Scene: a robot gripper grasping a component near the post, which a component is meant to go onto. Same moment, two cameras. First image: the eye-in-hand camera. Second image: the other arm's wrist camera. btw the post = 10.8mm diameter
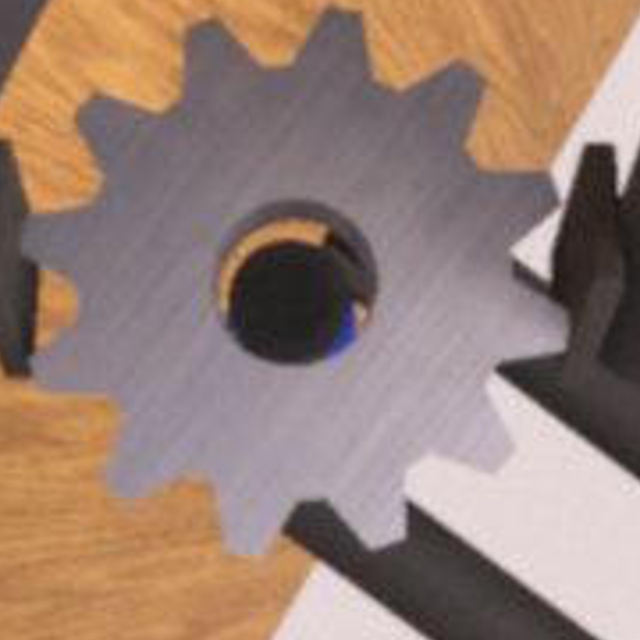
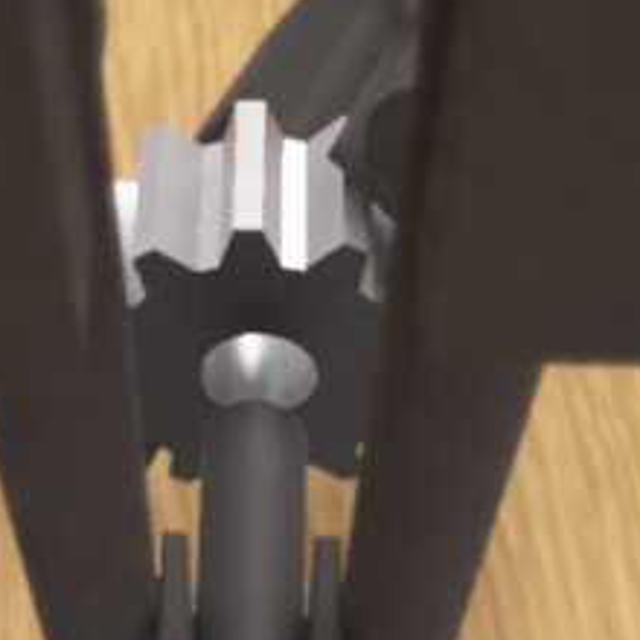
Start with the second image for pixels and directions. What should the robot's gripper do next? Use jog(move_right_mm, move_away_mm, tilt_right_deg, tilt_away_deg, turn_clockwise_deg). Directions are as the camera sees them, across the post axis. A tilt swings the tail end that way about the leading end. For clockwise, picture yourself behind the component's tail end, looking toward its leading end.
jog(-0.3, 0.3, 0, 0, 0)
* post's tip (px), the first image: (289, 299)
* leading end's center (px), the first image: (294, 295)
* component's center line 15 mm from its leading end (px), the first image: (294, 284)
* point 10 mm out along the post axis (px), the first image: (288, 293)
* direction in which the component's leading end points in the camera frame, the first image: [0.03, -0.02, 1.00]
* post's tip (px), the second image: (254, 422)
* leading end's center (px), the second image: (258, 376)
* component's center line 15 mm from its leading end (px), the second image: (261, 270)
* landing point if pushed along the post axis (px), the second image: (257, 420)
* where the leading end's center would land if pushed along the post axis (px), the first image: (294, 299)
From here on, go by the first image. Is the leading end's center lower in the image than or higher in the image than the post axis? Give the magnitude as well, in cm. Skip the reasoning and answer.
0.00 cm
